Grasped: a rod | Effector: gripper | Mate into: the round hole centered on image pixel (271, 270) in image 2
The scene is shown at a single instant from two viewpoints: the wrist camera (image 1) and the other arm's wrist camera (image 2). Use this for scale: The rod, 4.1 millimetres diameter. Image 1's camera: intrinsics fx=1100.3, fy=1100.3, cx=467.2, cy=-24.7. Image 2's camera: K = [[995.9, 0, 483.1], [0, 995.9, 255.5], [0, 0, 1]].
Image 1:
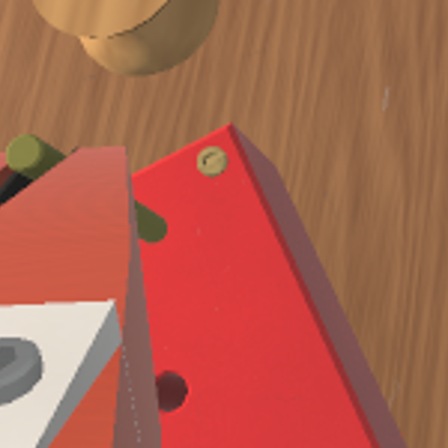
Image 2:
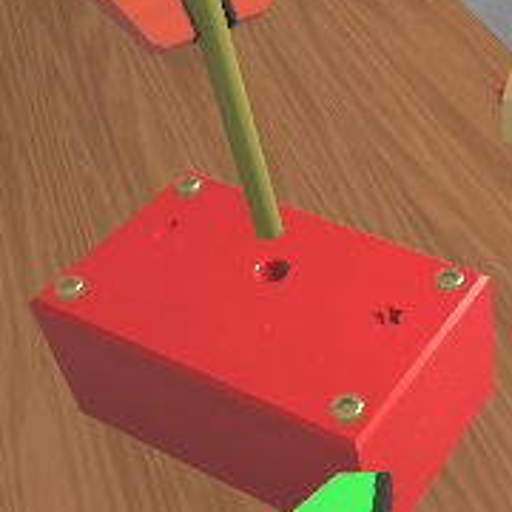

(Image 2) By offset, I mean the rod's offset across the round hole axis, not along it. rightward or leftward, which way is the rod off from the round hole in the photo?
rightward
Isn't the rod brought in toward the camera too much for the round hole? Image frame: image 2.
Yes
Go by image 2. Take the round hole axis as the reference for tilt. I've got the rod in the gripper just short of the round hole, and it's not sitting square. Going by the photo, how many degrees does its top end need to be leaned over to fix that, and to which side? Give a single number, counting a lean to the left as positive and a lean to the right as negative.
-2°
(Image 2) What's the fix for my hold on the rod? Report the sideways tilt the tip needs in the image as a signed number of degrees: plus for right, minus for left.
-2°
